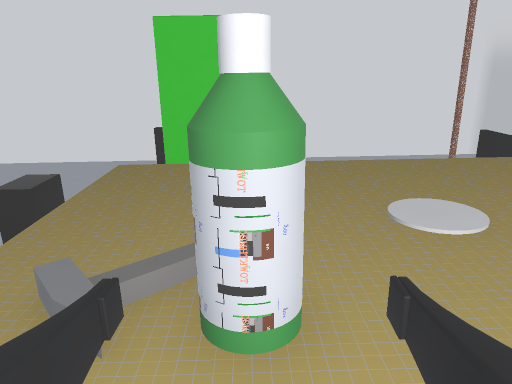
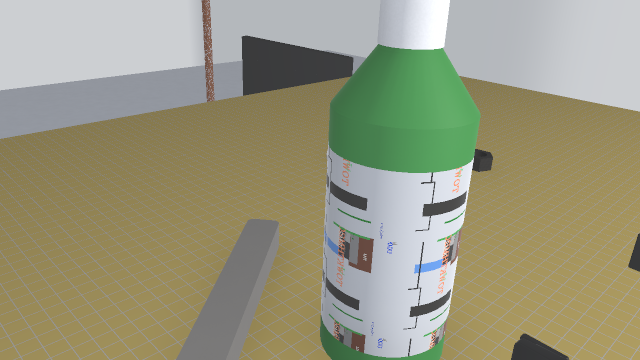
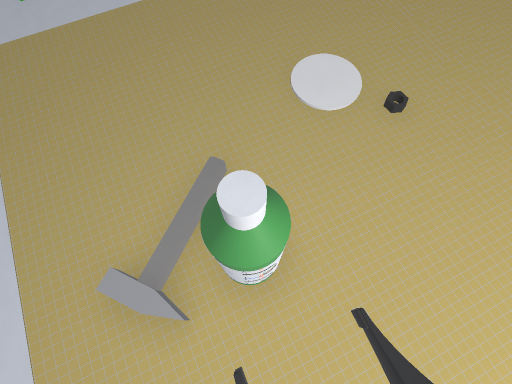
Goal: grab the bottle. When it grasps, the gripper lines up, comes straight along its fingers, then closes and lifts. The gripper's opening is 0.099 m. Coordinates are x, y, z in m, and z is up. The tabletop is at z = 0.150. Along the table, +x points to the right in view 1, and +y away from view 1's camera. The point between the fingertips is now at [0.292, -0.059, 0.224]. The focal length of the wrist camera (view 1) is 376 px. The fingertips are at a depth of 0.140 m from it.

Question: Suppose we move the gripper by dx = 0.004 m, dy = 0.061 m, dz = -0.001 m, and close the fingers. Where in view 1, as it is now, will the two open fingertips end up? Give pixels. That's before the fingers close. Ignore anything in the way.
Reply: [169, 233] and [356, 231]

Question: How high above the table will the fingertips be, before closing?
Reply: 0.073 m

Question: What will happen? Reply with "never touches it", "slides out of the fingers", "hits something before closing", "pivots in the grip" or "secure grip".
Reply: slides out of the fingers

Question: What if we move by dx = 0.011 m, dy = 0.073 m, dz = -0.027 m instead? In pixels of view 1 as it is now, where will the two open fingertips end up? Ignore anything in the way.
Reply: [188, 265] and [359, 264]

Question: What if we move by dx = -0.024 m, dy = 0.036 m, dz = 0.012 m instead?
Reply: [91, 230] and [309, 228]

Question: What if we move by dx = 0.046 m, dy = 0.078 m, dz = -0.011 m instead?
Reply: [248, 236] and [420, 234]
